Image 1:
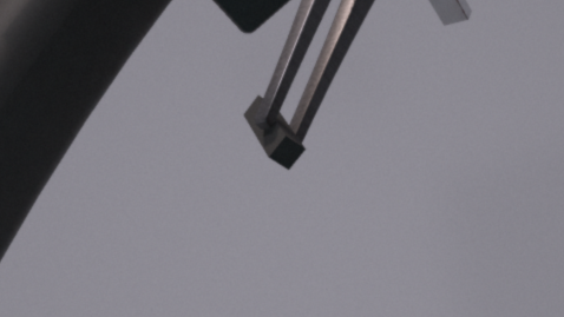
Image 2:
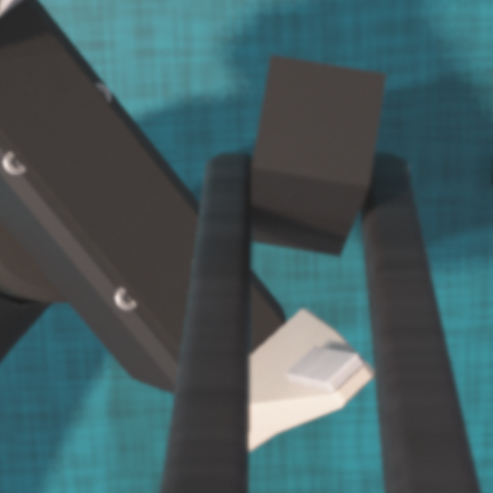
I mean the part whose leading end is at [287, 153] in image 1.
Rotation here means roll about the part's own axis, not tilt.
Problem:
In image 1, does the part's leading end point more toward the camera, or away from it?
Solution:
toward
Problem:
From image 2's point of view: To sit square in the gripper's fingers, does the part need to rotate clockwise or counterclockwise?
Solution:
counterclockwise
